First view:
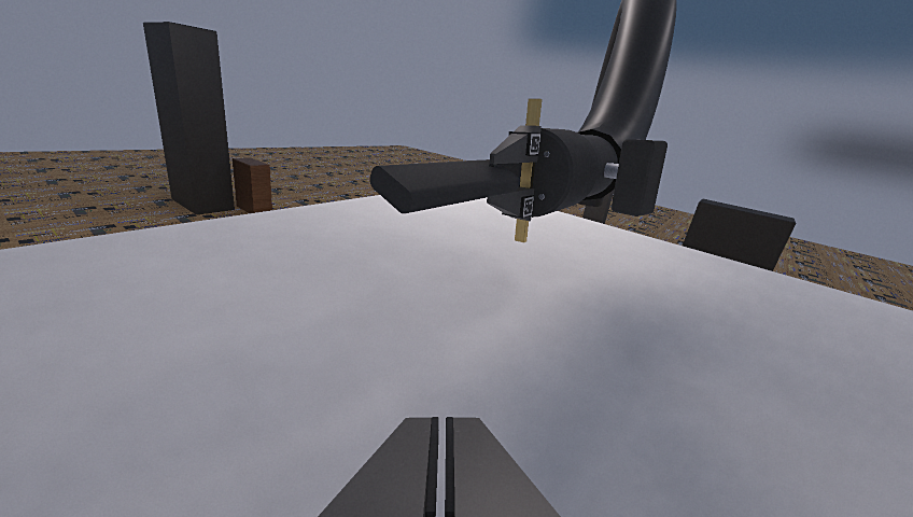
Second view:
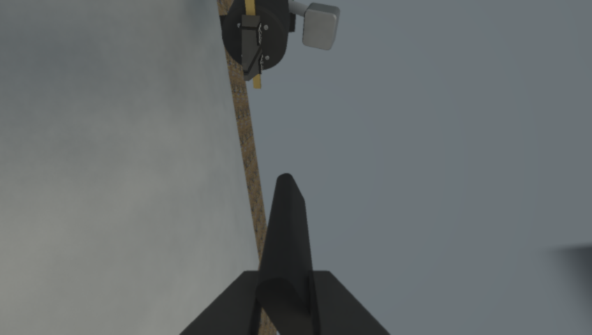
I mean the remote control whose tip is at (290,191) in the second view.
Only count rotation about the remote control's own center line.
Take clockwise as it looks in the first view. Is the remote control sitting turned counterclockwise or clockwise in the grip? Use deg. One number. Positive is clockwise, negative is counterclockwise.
26.0
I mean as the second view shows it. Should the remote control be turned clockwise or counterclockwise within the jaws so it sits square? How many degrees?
Clockwise, 26.0°
